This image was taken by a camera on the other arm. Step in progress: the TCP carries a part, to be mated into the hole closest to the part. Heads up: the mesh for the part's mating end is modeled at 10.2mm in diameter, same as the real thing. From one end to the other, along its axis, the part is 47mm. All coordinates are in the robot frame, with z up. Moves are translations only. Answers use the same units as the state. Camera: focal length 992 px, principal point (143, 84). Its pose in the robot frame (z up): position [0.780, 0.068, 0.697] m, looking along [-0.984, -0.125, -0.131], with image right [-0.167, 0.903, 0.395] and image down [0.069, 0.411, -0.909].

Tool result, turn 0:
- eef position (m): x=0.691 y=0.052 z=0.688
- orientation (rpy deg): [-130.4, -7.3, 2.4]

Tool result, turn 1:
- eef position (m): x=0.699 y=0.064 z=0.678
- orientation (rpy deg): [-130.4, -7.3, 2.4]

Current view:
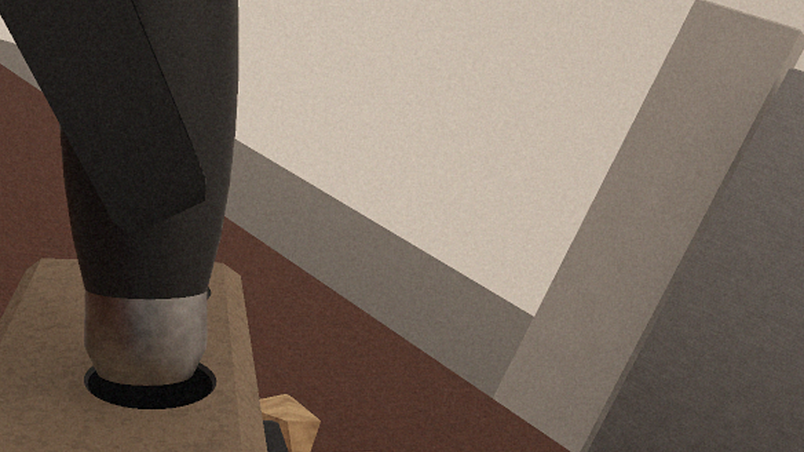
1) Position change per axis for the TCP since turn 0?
x=0.008 y=0.012 z=-0.010

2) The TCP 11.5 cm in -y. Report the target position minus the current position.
x=0.000 y=-0.115 z=0.000
